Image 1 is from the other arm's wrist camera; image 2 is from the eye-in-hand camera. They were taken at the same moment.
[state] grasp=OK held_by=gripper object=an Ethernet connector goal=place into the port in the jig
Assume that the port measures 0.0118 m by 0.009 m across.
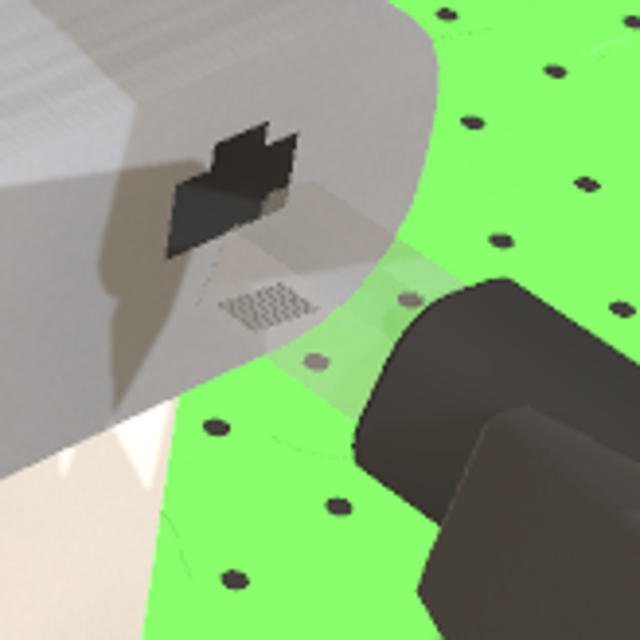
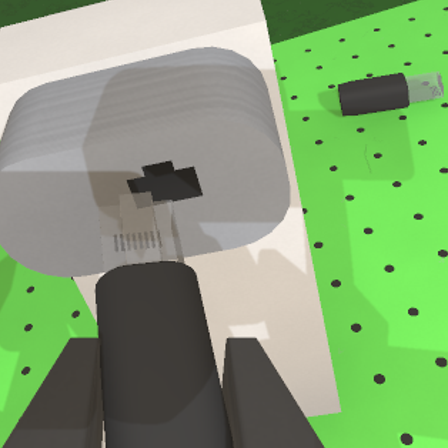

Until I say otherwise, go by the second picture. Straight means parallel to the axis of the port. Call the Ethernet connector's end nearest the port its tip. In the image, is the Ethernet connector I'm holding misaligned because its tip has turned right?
No

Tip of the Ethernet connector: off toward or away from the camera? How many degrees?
Toward, 2°

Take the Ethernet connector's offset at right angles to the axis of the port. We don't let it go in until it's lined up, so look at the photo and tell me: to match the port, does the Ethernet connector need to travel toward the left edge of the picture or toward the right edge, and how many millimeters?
Toward the right edge, 4.8 mm

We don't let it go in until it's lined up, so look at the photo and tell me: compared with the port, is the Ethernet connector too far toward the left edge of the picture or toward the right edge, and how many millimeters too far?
Toward the left edge, 4.8 mm

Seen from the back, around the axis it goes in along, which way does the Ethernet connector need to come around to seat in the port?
Counterclockwise
